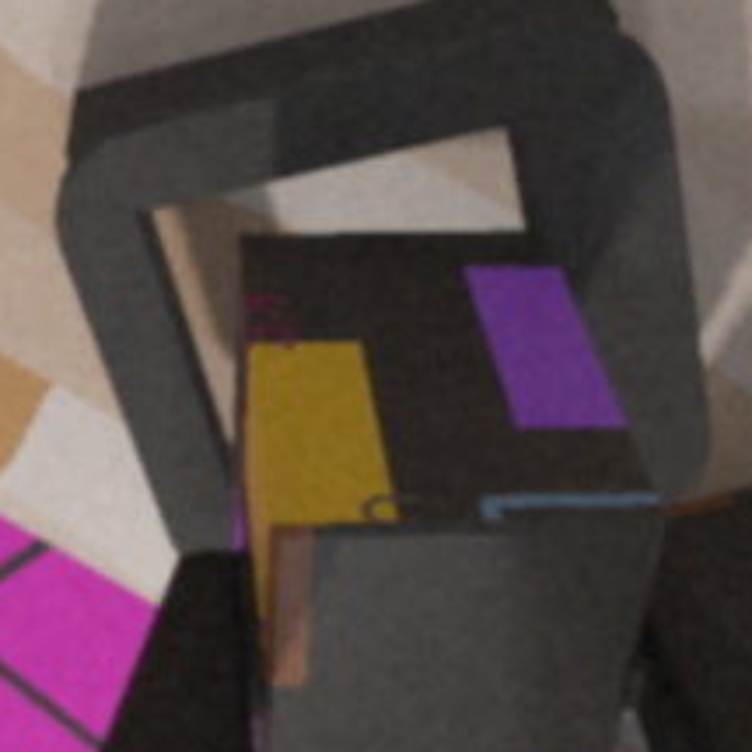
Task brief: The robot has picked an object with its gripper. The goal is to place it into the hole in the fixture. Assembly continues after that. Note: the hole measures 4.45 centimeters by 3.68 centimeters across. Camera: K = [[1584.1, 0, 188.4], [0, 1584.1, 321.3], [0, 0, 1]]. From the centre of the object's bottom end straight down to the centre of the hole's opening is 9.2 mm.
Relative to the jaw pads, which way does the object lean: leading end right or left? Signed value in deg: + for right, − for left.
0

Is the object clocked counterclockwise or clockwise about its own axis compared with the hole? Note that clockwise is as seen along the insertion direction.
clockwise

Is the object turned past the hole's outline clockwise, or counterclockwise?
clockwise

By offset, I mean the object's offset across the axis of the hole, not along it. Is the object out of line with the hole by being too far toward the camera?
Yes

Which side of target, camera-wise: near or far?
Near.

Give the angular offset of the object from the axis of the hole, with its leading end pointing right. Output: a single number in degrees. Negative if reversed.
-2

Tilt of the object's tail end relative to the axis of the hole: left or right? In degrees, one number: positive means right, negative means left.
2
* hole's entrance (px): (371, 351)
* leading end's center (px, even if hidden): (375, 383)
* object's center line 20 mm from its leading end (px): (403, 509)
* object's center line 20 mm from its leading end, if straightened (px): (395, 510)
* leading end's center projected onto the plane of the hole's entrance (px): (368, 334)
